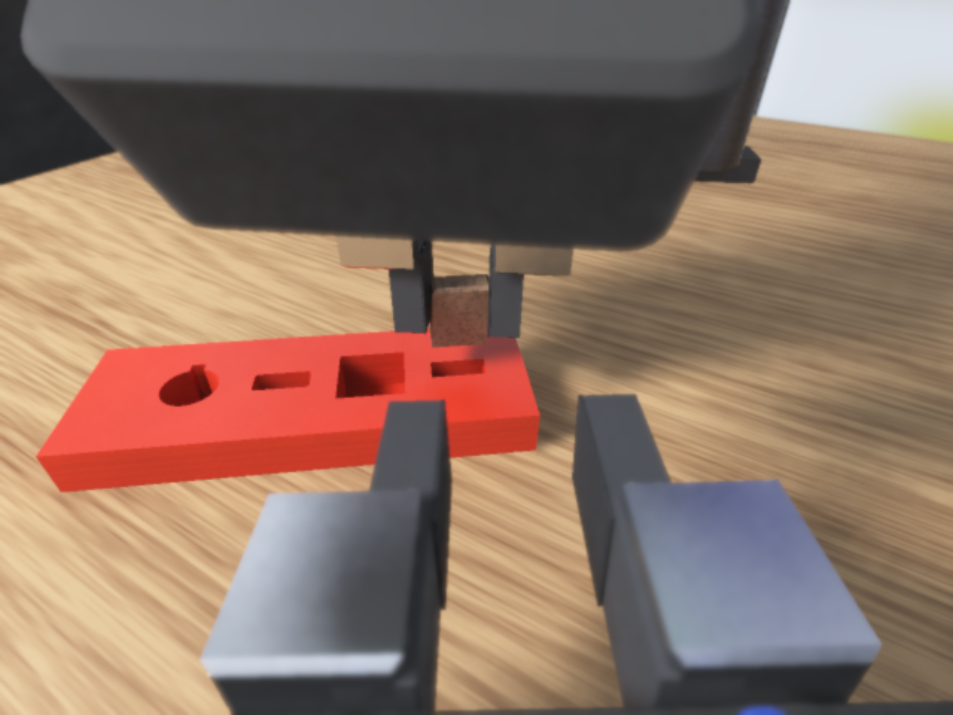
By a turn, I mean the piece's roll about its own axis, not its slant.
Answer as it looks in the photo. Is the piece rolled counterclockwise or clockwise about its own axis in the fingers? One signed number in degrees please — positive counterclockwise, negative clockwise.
13
